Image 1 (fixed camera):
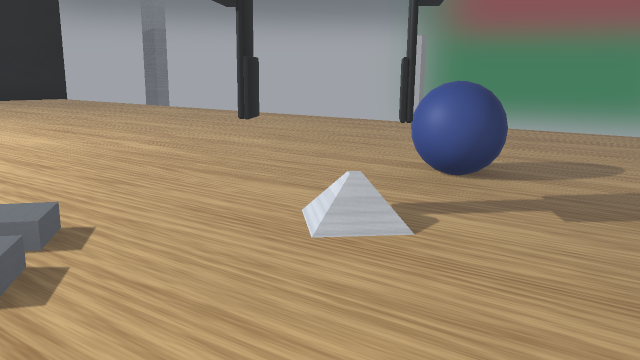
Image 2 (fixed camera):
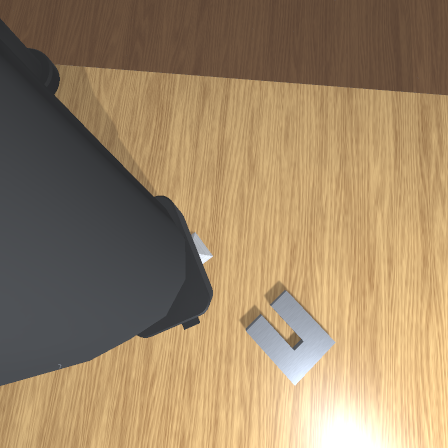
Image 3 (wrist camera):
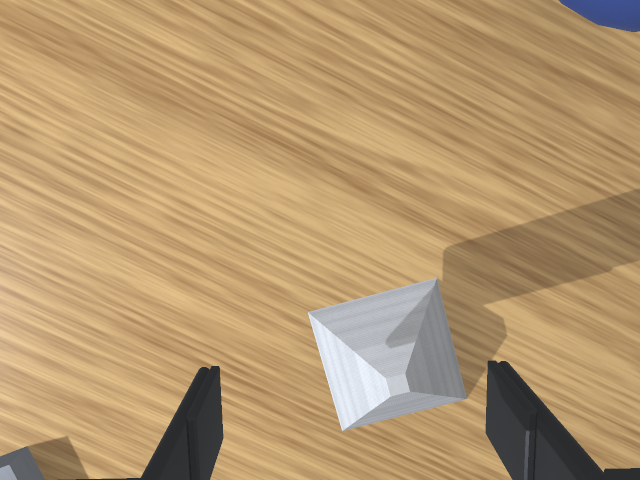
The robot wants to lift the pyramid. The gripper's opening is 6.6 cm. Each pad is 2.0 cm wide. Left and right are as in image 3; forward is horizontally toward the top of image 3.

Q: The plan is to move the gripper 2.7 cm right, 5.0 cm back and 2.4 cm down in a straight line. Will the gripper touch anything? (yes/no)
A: no
